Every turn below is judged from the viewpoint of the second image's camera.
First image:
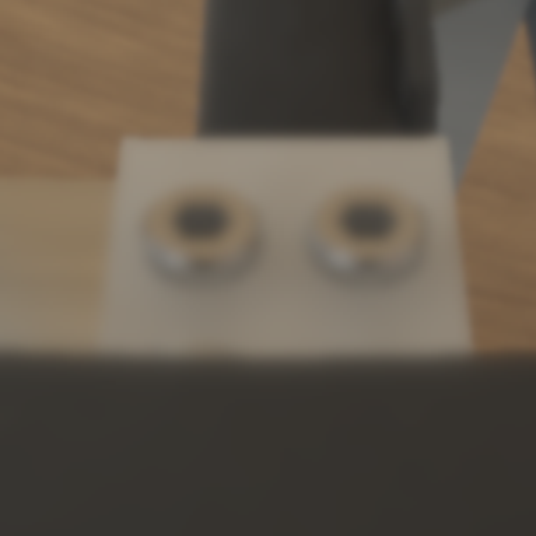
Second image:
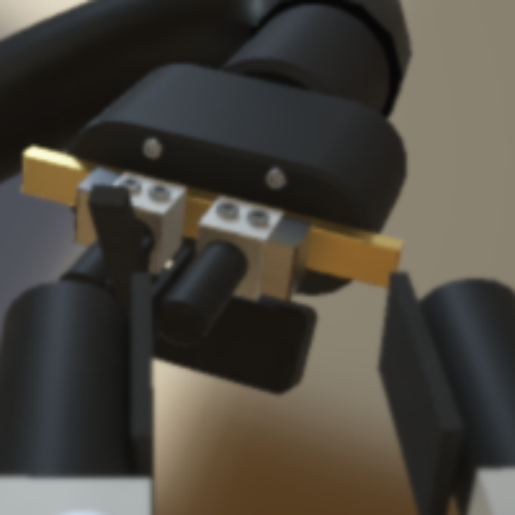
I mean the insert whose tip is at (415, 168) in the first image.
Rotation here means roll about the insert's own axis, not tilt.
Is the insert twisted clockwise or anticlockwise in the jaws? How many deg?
anticlockwise, 10°
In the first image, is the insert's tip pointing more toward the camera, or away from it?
away
